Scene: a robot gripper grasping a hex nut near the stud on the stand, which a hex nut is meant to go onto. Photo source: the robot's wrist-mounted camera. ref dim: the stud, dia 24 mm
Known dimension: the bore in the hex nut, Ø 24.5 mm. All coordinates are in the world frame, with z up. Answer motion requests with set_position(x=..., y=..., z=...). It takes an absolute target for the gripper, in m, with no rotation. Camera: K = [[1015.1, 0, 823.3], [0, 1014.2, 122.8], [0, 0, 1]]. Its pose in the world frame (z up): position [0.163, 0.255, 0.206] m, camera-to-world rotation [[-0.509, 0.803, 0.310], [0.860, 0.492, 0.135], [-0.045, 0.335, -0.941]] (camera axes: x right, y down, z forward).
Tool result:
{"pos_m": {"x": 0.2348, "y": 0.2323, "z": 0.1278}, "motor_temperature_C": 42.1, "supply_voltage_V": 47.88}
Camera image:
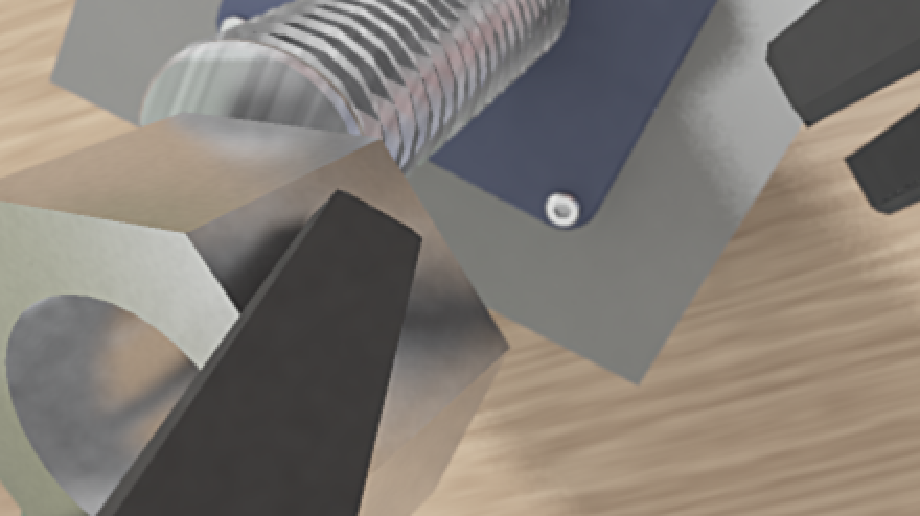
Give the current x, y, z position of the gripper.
{"x": 0.2348, "y": 0.2323, "z": 0.1278}
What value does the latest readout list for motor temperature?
42.1 C
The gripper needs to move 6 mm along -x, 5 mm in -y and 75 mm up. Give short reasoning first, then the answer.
Now at {"x": 0.2348, "y": 0.2323, "z": 0.1278}
Move by {"x": -0.0060, "y": -0.0050, "z": 0.0750}
x: 0.2348 - 0.0060 = 0.2288
y: 0.2323 - 0.0050 = 0.2273
z: 0.1278 + 0.0750 = 0.2028
Final answer: set_position(x=0.2288, y=0.2273, z=0.2028)
